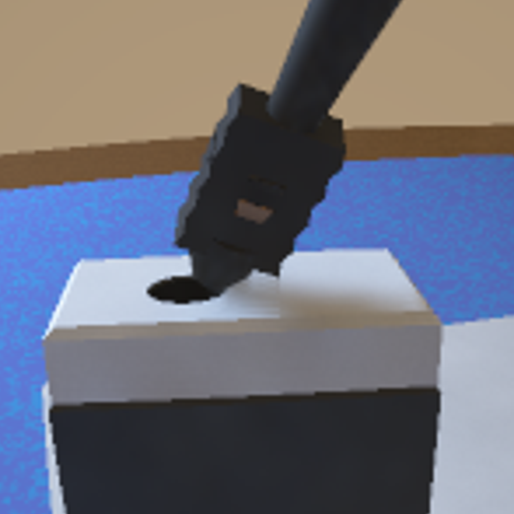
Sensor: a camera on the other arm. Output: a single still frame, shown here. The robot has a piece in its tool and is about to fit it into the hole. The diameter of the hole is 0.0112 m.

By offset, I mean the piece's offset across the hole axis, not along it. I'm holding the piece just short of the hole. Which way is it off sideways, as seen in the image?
Right.
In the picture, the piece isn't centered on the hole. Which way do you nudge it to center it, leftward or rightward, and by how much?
Leftward, 4 mm
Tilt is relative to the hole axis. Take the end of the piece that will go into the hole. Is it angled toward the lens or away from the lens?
Away from the lens
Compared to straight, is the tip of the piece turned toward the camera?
No
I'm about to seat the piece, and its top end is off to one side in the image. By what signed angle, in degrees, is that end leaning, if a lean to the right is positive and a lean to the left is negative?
20.9°
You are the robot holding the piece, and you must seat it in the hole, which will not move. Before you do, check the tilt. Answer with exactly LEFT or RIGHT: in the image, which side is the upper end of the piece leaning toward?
RIGHT
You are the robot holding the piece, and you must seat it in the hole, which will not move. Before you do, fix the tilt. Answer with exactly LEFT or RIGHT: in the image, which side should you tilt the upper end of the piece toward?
LEFT
